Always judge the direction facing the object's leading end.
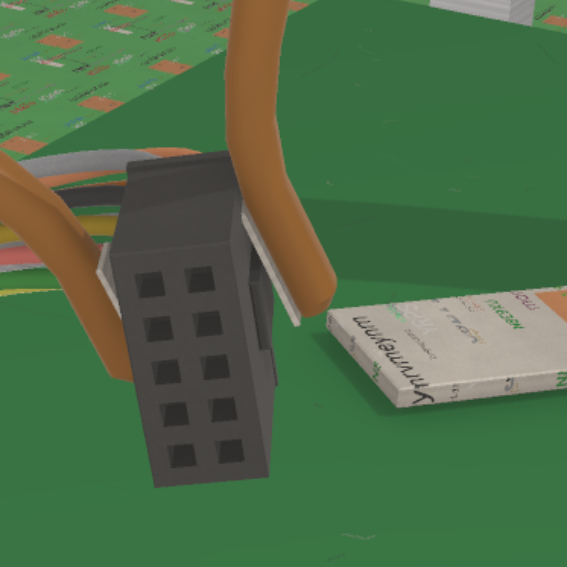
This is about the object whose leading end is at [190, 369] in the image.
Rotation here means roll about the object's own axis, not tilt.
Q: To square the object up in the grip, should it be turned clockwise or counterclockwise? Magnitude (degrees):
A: Counterclockwise, 16°

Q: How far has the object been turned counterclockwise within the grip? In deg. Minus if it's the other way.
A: -16

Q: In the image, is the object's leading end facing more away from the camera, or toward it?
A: Toward
